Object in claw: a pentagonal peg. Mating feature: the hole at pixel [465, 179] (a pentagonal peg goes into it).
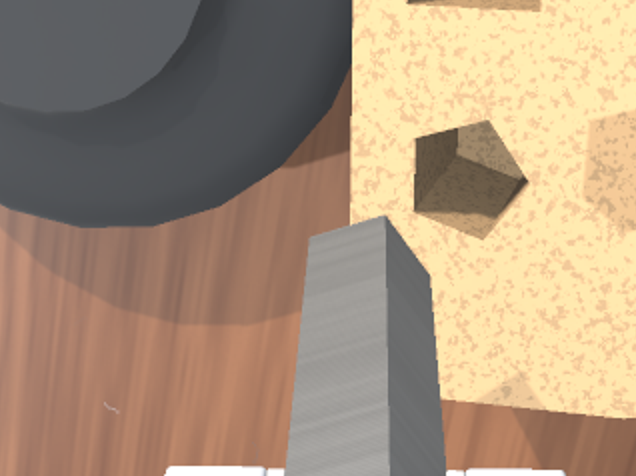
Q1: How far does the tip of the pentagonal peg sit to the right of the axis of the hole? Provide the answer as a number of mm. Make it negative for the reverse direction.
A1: -8
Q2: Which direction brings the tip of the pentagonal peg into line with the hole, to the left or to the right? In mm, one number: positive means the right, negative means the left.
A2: +8
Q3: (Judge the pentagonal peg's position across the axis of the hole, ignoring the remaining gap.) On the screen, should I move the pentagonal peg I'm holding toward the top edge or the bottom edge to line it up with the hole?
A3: top
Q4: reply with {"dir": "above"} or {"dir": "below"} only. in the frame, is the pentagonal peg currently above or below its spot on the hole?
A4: {"dir": "below"}
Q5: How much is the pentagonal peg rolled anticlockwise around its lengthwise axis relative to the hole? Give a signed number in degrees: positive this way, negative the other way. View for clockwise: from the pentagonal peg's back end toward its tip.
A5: 0
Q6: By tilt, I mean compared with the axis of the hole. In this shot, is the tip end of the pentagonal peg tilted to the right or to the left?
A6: It's tilted to the left.
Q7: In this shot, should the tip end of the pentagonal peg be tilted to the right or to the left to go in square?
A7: It should be tilted to the right.
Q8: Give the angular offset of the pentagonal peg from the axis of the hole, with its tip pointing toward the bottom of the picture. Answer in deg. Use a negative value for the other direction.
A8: -1
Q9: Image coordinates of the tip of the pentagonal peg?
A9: [363, 275]
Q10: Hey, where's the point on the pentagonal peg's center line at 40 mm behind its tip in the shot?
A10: [361, 419]
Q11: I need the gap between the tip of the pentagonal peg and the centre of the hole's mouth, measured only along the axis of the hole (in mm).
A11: 18 mm
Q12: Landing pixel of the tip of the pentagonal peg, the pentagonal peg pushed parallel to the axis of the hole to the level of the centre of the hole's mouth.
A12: [398, 229]
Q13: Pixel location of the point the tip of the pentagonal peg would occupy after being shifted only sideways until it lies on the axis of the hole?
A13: [435, 222]
